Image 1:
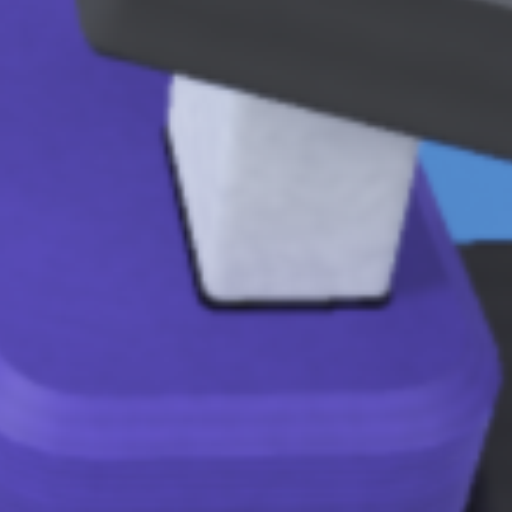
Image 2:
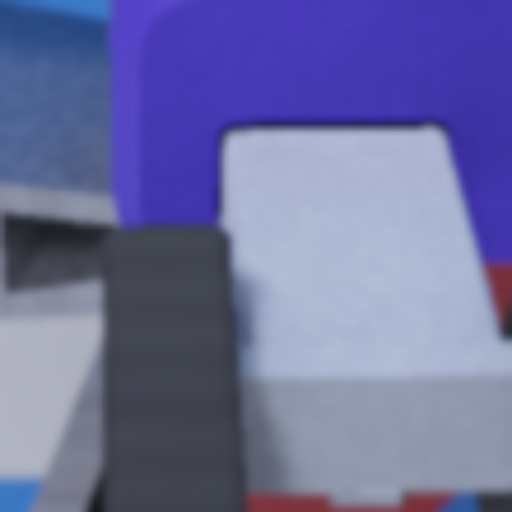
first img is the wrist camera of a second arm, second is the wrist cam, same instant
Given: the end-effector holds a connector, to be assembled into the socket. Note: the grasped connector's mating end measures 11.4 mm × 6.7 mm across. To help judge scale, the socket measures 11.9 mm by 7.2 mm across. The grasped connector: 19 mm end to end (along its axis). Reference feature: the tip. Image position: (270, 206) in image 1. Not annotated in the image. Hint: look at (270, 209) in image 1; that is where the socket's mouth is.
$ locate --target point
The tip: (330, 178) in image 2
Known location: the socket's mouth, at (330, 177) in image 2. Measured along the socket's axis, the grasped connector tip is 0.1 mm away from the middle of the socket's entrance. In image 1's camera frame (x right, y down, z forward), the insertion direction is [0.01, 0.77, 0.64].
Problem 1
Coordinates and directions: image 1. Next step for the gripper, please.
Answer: It's lined up and straight, so slide it straight in.

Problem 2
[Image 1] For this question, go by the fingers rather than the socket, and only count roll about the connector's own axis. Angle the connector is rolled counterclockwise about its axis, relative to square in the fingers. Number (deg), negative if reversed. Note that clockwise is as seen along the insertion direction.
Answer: 0
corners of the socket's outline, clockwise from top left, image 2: (219, 122), (450, 119), (435, 228), (216, 231)
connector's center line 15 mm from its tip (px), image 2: (366, 374)
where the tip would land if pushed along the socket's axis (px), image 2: (330, 177)
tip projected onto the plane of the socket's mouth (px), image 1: (270, 209)
